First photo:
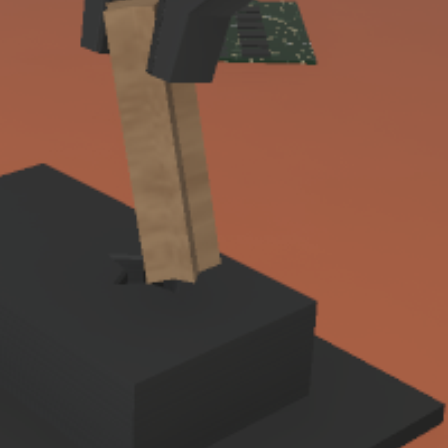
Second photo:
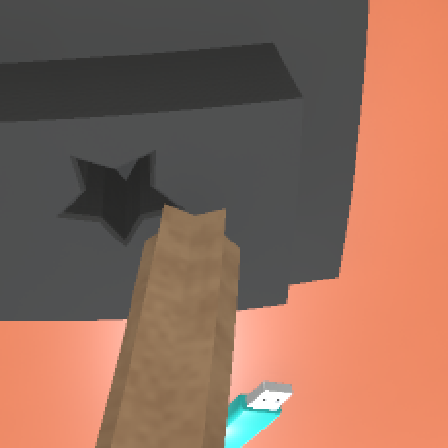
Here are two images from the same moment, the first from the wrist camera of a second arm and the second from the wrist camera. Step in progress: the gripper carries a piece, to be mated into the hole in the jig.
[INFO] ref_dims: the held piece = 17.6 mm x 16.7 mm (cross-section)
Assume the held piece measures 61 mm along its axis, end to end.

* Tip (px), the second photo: (193, 235)
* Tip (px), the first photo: (179, 269)
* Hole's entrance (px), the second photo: (118, 198)
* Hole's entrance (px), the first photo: (154, 268)
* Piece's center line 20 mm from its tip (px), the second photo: (180, 323)
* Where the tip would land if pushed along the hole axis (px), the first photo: (178, 296)

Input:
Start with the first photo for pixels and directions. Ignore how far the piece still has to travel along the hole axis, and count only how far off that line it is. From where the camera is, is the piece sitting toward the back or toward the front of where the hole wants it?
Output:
front

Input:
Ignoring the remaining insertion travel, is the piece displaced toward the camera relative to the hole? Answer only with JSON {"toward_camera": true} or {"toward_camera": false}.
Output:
{"toward_camera": true}
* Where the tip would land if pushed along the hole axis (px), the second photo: (190, 211)

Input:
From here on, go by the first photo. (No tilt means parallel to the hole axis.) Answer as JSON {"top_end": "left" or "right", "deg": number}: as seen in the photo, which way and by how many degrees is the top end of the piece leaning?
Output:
{"top_end": "left", "deg": 10}

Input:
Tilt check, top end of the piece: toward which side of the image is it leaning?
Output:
Left

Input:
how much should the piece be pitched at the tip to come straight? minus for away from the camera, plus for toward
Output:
-5°

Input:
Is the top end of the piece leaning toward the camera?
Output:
No
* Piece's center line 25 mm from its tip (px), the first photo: (163, 164)
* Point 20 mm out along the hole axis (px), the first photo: (157, 191)

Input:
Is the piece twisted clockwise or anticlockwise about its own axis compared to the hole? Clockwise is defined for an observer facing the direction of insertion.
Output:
Clockwise

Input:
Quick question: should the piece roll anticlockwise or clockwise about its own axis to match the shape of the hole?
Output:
Anticlockwise
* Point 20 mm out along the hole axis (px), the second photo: (116, 273)

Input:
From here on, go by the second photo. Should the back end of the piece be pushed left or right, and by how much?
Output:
Right, 10°

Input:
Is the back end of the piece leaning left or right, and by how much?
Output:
Left, 10°
